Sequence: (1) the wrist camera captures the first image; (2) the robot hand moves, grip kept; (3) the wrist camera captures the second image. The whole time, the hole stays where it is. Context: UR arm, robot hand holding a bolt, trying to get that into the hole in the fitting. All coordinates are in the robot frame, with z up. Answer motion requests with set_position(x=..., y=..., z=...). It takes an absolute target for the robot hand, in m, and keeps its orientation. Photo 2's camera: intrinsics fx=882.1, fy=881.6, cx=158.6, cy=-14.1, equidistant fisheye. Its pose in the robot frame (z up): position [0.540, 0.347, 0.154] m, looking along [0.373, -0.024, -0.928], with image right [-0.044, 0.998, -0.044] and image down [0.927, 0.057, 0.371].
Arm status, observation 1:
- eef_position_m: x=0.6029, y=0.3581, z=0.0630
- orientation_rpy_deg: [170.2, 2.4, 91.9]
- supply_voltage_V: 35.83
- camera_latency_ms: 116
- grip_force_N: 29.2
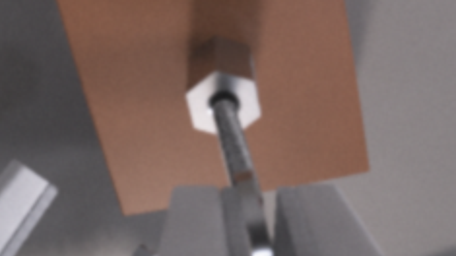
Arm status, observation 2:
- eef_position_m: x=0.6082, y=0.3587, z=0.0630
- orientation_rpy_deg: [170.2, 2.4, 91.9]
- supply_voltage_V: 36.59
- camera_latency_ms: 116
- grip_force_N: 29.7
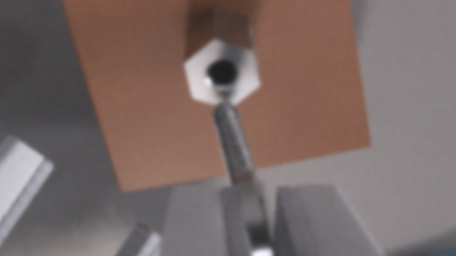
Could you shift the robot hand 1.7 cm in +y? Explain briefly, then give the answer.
Now at x=0.6082, y=0.3587, z=0.0630
Move by x=0.0000, y=0.0170, z=0.0000
x: 0.6082 + 0.0000 = 0.6082
y: 0.3587 + 0.0170 = 0.3757
z: 0.0630 + 0.0000 = 0.0630
Final answer: set_position(x=0.6082, y=0.3757, z=0.0630)
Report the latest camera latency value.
116 ms
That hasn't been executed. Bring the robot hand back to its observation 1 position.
set_position(x=0.6029, y=0.3581, z=0.0630)
